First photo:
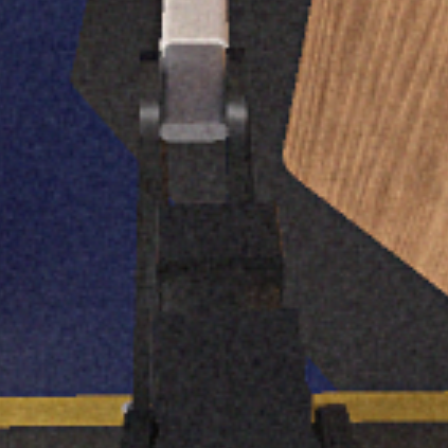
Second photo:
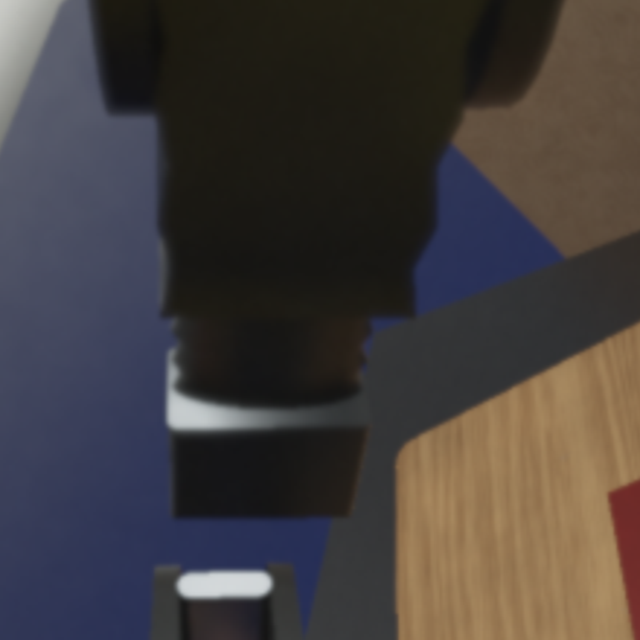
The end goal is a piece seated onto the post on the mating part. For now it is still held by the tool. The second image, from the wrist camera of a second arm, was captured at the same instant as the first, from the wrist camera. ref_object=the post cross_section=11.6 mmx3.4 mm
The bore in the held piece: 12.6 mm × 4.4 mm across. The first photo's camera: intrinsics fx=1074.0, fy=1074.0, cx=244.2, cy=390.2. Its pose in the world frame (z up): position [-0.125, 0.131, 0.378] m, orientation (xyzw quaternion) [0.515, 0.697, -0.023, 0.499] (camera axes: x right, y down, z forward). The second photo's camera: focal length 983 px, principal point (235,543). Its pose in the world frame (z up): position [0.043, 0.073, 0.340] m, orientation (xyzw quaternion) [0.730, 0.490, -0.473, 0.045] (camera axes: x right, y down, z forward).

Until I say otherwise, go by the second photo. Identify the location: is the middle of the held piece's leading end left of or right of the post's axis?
right
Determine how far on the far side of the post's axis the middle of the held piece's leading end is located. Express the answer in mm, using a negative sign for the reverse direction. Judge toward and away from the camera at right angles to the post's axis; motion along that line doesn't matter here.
-3.1
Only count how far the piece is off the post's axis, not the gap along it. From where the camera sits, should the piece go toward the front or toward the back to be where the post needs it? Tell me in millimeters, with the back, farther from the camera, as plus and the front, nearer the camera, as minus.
+3.1 mm
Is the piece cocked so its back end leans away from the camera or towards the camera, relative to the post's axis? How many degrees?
0°
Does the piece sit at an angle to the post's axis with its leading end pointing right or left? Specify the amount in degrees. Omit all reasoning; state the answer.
left, 2°
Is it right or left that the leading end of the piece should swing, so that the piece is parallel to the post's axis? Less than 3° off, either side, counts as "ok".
ok
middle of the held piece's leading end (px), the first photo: (216,229)
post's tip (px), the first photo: (193,131)
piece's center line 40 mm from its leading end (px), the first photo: (230,414)
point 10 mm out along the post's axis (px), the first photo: (193,164)
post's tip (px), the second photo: (224,584)
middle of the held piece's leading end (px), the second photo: (258,481)
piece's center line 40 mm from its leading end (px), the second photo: (291,128)
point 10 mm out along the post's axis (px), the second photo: (224,535)
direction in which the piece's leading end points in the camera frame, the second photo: [-0.04, 0.60, 0.80]
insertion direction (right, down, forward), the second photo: [0.00, 0.61, 0.79]
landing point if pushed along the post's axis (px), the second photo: (255,604)
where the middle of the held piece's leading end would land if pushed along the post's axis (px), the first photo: (215,148)
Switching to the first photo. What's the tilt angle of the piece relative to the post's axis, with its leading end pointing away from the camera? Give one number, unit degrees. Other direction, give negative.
-1
